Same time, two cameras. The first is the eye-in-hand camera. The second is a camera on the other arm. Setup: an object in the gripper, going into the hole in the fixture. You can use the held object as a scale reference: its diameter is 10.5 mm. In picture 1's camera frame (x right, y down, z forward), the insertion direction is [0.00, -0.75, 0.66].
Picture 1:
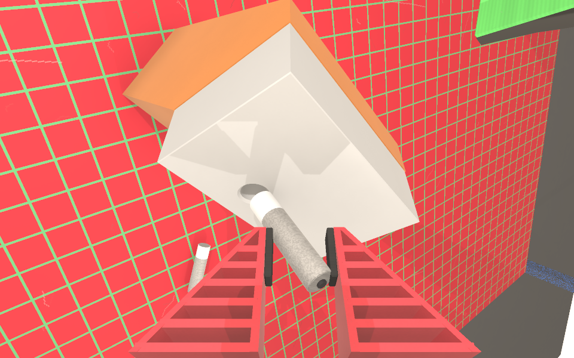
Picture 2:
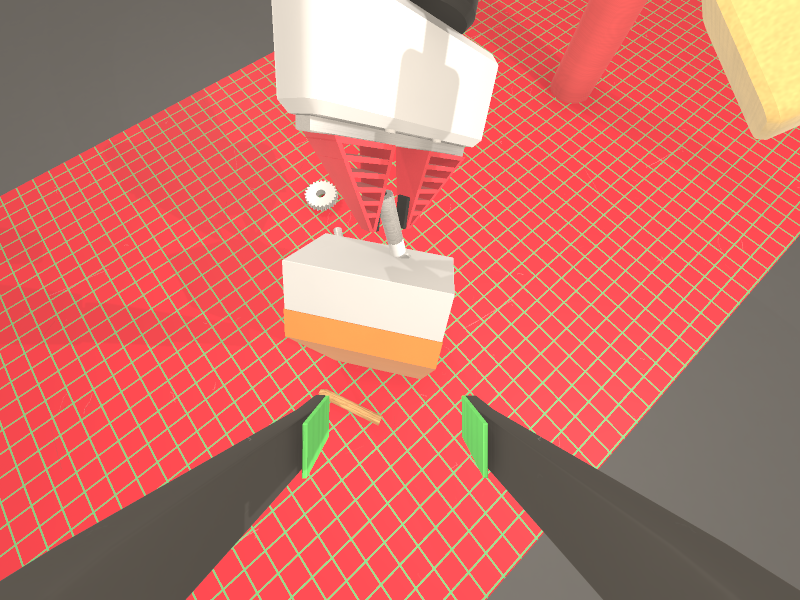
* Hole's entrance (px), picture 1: (253, 194)
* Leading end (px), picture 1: (260, 200)
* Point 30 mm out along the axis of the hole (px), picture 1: (248, 258)
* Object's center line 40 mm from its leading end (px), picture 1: (314, 273)
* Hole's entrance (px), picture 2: (401, 255)
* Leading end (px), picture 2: (398, 251)
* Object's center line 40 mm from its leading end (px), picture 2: (385, 200)
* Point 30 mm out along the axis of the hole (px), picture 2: (408, 210)
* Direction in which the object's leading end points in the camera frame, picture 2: [0.18, 0.60, 0.78]
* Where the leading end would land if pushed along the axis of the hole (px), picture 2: (397, 255)
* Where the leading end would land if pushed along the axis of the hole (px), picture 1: (261, 195)
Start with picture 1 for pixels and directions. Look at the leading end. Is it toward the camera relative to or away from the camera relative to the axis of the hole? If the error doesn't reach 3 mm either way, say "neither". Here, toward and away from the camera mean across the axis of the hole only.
neither
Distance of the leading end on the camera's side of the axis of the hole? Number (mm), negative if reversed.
-0.5
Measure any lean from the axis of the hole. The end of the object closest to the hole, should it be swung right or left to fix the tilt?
It should be swung right.
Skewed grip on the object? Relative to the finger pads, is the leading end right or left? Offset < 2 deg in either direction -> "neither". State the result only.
Left
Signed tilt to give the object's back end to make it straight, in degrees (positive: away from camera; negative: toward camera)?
+9°
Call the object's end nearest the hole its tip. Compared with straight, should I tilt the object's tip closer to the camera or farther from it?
Closer to the camera.
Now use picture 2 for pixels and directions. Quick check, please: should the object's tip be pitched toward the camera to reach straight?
Yes
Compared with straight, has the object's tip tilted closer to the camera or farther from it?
Farther from the camera.
